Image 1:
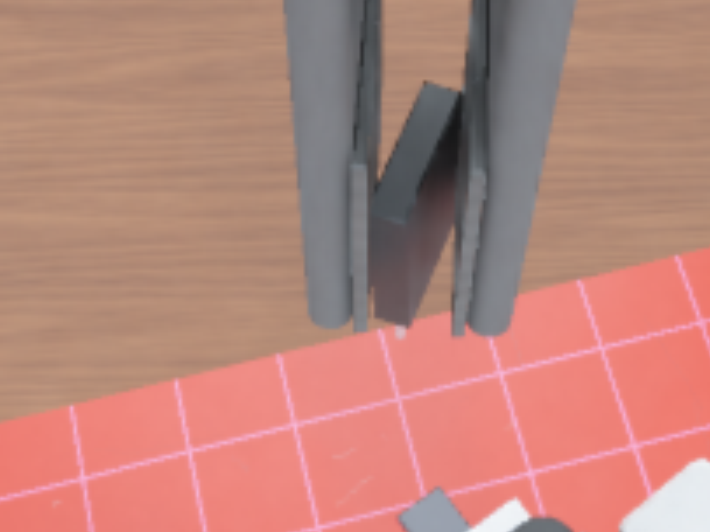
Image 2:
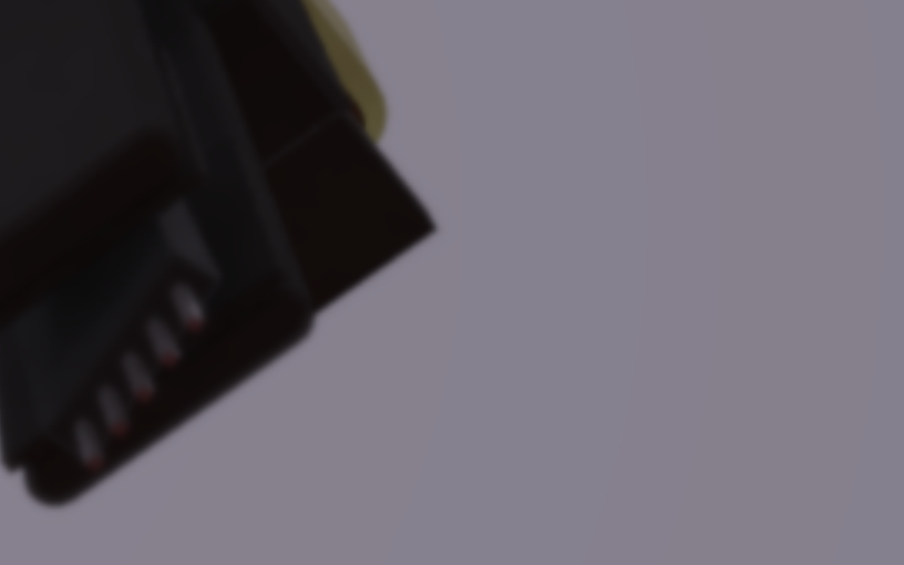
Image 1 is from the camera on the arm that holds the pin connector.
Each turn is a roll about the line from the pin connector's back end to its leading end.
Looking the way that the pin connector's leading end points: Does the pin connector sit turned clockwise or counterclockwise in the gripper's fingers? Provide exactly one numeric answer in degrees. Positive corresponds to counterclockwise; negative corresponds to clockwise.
-18
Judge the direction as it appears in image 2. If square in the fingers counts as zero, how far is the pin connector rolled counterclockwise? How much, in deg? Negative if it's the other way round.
18
